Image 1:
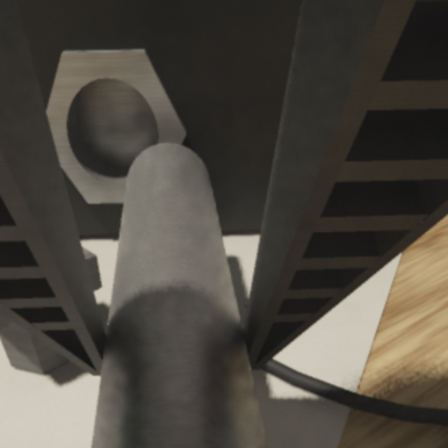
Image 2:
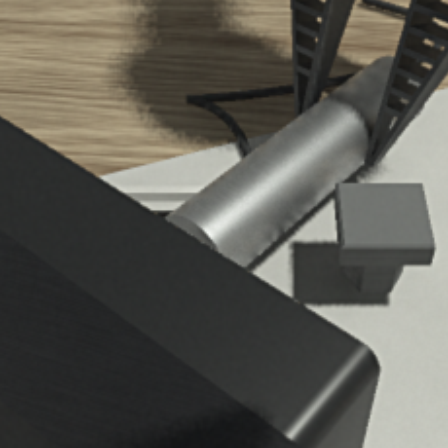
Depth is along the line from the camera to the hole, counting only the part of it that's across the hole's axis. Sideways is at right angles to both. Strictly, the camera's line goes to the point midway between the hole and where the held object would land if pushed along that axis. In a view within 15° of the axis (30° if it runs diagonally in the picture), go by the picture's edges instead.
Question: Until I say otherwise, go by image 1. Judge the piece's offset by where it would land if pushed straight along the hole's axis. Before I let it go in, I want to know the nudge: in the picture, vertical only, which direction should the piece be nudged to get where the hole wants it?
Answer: Up
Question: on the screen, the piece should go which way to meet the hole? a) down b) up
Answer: b
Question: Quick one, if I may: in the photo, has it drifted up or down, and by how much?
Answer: Down, 12.5 mm
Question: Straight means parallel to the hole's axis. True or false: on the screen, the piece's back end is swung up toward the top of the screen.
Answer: False
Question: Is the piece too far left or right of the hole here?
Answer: right
